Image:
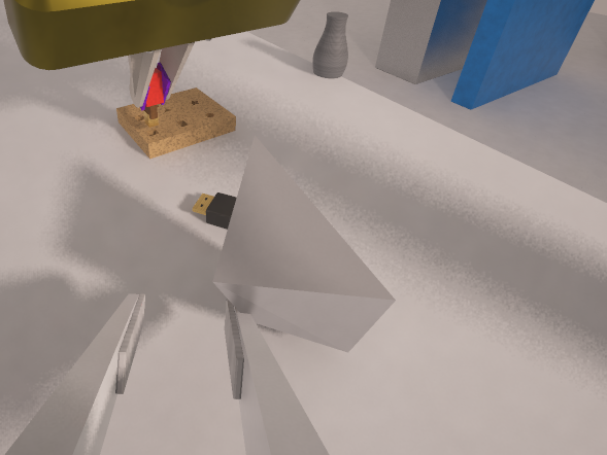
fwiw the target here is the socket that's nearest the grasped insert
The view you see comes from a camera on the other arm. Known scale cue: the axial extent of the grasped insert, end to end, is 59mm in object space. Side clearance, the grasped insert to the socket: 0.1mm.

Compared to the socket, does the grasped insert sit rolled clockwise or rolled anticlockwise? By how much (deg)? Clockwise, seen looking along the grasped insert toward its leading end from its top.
Can't tell exactly from this view: probably between 9.0° clockwise and 38.0° anticlockwise. I'd look again from closer, or from another side.

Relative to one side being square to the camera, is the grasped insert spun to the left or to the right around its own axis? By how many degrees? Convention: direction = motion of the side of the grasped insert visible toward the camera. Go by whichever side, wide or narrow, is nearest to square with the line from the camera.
Hard to tell from this view: probably between 16.0° right and 63.0° right. I'd look again from closer, or from another side.

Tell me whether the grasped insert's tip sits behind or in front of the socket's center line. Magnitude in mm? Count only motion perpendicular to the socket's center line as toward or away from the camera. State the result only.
0.0 mm

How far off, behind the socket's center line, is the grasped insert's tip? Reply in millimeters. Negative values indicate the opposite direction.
0.0

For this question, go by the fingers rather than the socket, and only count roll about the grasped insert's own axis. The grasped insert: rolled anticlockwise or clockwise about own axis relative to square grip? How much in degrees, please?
Can't tell exactly from this view: somewhere between 30.0° clockwise and 17.0° anticlockwise. A closer look or another angle would help.
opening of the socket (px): x=152, y=132
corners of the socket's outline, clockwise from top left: x=145, y=131, x=155, y=128, x=159, y=133, x=150, y=136
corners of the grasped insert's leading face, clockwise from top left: x=145, y=123, x=154, y=120, x=158, y=124, x=149, y=127
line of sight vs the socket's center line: 59.1°
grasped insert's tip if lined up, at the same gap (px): x=151, y=124
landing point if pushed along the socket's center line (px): x=152, y=132
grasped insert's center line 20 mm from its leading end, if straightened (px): x=149, y=98
